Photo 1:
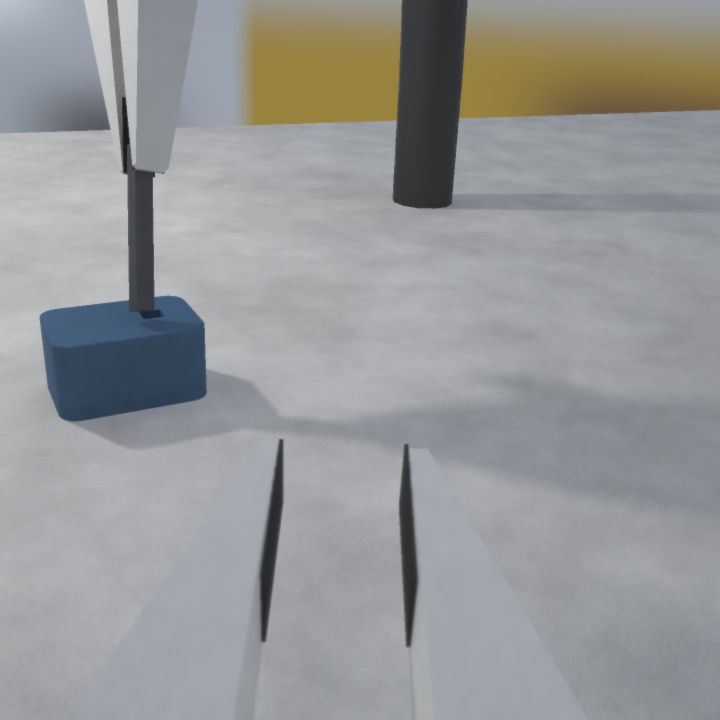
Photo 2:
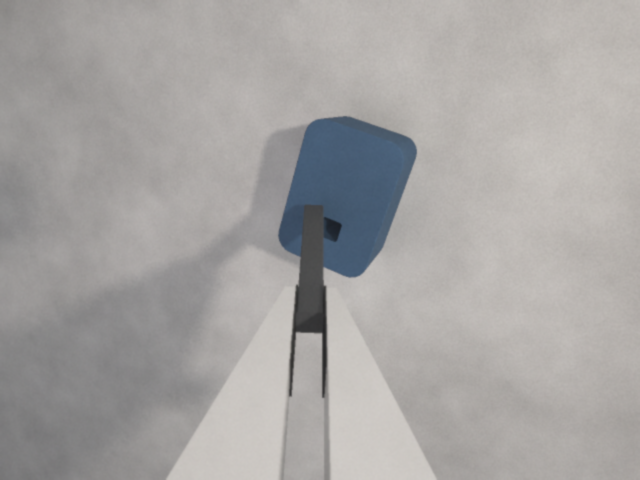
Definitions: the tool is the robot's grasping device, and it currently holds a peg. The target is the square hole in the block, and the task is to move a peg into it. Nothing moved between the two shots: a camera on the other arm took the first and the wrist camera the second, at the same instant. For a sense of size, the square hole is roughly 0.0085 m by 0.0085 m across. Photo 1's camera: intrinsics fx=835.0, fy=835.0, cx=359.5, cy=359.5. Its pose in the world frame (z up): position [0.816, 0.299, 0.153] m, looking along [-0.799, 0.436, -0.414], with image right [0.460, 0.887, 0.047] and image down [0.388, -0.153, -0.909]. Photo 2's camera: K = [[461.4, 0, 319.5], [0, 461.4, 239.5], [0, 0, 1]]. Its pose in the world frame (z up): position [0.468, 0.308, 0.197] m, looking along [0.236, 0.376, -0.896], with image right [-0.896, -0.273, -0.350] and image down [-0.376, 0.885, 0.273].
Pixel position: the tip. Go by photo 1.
[141, 311]
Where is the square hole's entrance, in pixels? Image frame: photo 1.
[151, 314]
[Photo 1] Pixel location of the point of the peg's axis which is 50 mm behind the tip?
[140, 179]
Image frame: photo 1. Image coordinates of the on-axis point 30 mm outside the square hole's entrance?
[147, 240]
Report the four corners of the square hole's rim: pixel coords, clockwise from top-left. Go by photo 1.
[138, 311], [159, 309], [165, 316], [143, 319]
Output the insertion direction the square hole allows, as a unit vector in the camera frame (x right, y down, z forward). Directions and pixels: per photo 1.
[-0.05, 0.91, 0.41]
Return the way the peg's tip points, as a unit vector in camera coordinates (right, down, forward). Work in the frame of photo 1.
[0.01, 1.00, 0.00]
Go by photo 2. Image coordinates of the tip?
[313, 213]
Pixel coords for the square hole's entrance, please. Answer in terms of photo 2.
[329, 229]
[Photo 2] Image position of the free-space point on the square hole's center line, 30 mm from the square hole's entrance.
[300, 251]
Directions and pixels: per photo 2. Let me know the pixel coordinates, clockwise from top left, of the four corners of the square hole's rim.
[323, 216], [342, 223], [336, 242], [317, 235]
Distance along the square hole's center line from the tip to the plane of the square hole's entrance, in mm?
4.7 mm
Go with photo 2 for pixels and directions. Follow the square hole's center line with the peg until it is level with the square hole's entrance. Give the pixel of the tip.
[317, 210]
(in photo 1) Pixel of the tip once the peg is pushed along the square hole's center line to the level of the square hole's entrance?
[142, 322]
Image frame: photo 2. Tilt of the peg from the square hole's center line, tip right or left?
Left
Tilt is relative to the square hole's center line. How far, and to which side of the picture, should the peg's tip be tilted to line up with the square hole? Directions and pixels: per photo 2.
19.6° to the right
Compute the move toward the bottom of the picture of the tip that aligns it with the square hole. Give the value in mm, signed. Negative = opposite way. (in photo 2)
7.2
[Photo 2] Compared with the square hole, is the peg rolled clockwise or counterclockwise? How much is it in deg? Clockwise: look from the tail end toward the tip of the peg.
Counterclockwise, 11.7 deg
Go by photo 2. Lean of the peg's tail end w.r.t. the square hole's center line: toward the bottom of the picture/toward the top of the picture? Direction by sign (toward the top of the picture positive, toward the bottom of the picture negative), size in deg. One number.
-14.4
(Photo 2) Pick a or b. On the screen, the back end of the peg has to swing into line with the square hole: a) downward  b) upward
b
